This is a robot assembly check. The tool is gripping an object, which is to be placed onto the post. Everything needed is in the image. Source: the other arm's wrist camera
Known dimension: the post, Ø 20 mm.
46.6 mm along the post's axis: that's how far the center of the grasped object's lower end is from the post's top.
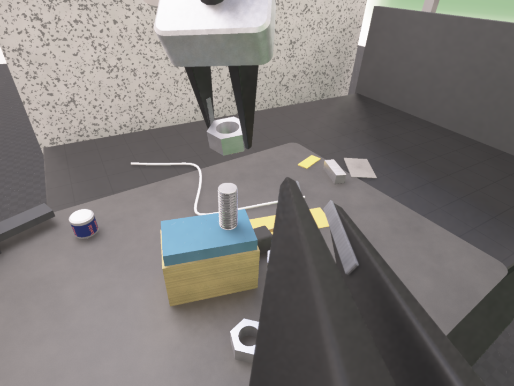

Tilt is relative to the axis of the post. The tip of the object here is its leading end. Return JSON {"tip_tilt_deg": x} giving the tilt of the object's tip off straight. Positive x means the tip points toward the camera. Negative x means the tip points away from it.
{"tip_tilt_deg": -8}

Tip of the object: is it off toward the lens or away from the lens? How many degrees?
Away from the lens, 8°

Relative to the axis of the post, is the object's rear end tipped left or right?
Left

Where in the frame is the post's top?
[227, 187]

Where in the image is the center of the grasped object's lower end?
[229, 143]

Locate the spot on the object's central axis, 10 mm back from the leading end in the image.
[228, 134]

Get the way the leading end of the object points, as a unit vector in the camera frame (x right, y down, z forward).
[0.06, 0.73, 0.68]

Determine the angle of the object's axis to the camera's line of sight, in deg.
56

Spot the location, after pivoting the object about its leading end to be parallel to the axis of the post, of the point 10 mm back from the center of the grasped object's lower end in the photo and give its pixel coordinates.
[229, 133]

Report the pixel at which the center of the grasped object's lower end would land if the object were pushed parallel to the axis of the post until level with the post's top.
[230, 186]
